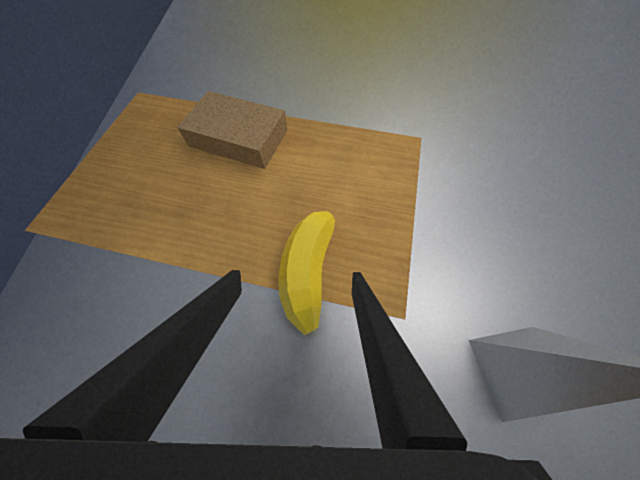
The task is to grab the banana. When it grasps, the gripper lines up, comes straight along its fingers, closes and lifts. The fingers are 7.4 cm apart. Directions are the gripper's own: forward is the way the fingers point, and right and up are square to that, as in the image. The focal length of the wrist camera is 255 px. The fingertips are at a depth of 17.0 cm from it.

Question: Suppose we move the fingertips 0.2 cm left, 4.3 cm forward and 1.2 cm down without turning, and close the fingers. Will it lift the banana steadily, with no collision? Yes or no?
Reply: Yes

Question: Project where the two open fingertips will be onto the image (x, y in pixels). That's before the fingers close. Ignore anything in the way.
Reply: (255, 273) and (343, 274)
